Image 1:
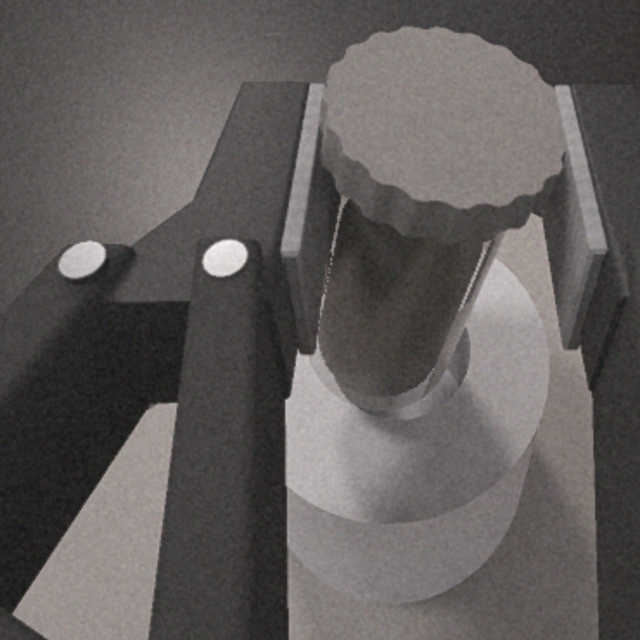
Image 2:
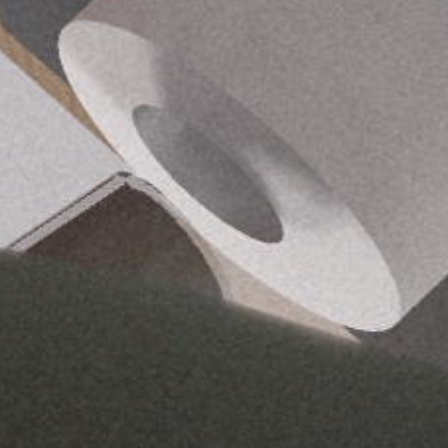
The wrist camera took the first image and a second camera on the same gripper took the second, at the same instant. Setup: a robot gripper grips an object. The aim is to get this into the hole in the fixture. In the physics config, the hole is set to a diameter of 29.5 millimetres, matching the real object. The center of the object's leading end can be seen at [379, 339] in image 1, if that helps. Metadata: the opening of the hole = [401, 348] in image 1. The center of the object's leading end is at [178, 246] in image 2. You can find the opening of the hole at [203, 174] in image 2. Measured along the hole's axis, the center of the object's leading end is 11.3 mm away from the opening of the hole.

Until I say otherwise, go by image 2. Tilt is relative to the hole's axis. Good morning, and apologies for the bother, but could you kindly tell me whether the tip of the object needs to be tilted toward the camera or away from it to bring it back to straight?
Toward
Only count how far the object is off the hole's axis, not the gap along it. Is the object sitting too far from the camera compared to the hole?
No
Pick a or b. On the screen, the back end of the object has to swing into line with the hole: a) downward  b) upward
a
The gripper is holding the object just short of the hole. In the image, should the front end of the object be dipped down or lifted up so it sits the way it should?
up
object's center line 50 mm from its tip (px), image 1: [429, 173]
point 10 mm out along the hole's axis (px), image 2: [156, 219]
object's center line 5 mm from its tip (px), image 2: [150, 264]
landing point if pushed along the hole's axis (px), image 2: [233, 193]
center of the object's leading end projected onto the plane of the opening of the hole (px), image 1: [380, 367]
